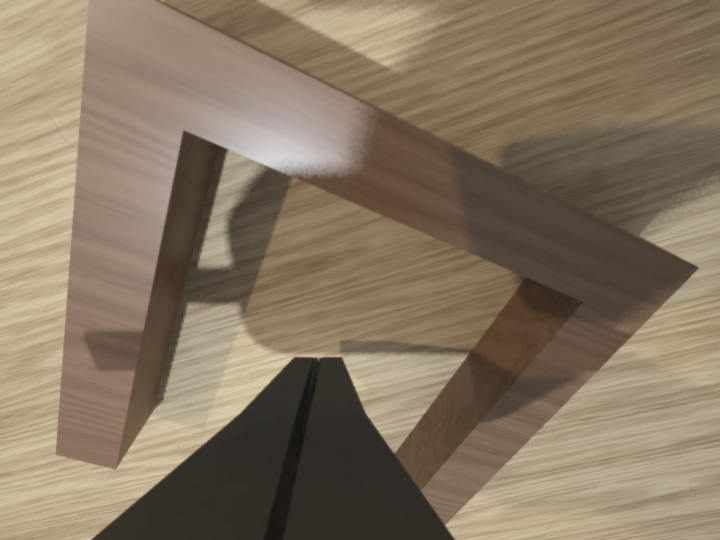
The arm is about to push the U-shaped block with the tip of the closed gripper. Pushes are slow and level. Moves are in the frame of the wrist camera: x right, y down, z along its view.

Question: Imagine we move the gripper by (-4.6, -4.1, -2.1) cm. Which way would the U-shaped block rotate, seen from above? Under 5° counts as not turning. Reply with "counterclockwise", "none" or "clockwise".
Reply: clockwise

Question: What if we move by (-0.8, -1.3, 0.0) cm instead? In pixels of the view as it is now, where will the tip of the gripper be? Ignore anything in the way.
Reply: (286, 316)

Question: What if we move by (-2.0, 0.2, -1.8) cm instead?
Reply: (208, 402)

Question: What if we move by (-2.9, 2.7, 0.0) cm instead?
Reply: (205, 475)

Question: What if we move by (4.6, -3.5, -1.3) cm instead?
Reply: (524, 221)
